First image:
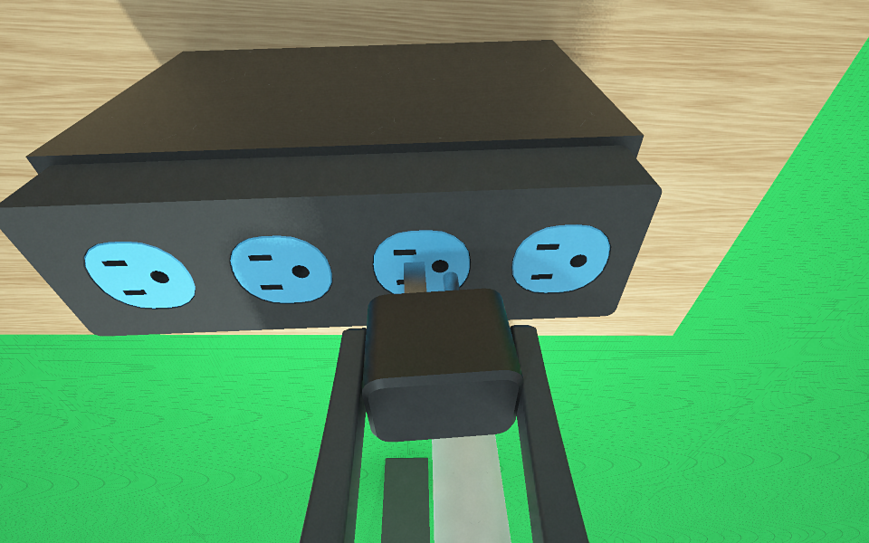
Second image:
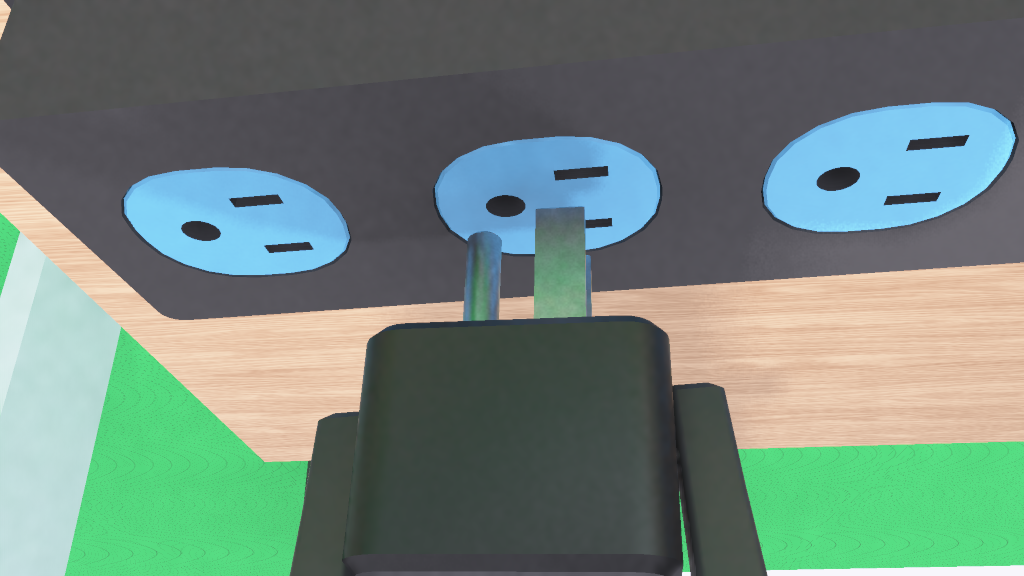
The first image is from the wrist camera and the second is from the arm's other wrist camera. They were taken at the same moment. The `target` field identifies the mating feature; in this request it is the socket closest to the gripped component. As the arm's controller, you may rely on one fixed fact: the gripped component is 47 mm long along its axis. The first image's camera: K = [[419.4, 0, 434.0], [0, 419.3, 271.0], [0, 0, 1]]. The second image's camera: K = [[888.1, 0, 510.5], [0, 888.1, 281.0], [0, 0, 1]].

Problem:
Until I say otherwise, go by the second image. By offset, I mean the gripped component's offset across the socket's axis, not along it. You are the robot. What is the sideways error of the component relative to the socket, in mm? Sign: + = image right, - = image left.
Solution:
-2.9 mm
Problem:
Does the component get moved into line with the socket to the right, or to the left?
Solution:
right
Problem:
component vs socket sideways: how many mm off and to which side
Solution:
2.9 mm, left
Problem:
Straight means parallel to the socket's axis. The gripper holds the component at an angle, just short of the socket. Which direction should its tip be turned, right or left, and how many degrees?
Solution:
Left, 1.9 degrees
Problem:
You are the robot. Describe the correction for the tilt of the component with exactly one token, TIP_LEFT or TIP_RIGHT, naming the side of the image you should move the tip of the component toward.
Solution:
TIP_LEFT
